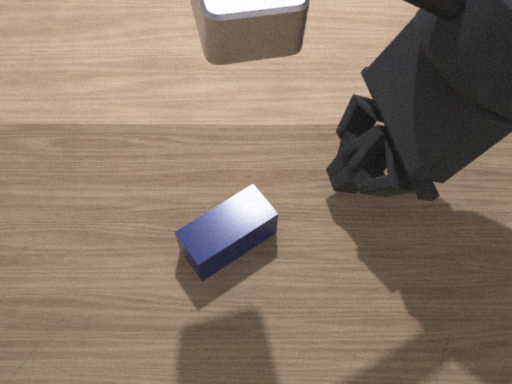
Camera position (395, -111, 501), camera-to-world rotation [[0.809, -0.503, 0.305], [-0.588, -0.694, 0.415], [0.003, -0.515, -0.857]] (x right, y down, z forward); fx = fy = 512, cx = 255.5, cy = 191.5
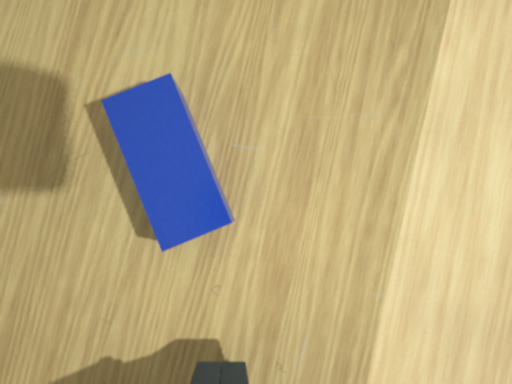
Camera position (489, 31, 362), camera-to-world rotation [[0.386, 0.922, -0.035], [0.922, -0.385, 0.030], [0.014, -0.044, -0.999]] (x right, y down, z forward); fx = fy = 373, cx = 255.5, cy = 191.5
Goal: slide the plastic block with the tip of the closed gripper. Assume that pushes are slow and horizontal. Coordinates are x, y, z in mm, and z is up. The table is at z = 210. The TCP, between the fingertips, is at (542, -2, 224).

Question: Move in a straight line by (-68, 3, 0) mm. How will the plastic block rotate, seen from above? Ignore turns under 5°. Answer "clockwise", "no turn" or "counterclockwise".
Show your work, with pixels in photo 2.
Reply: The push goes from (222, 378) to (159, 201).
In photo 2, it goes mostly up.
The center of mass is at (173, 165).
The push's line passes left of the center of mass.
Pushing up, left of the center of mass, turns it clockwise.
Answer: clockwise
